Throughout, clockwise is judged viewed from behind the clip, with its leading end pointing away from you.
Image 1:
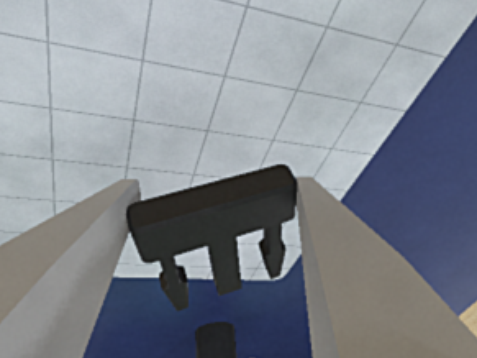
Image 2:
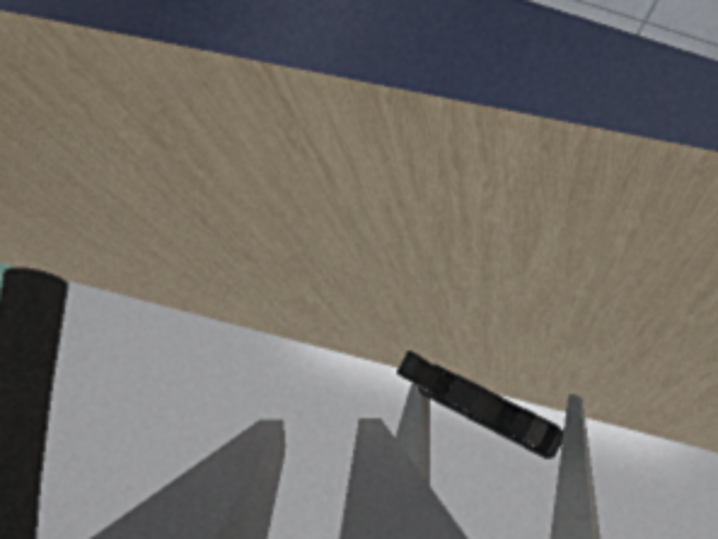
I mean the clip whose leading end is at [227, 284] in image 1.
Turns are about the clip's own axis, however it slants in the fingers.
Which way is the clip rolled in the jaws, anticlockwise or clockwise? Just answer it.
anticlockwise

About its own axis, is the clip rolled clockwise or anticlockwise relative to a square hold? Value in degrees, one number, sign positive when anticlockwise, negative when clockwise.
19
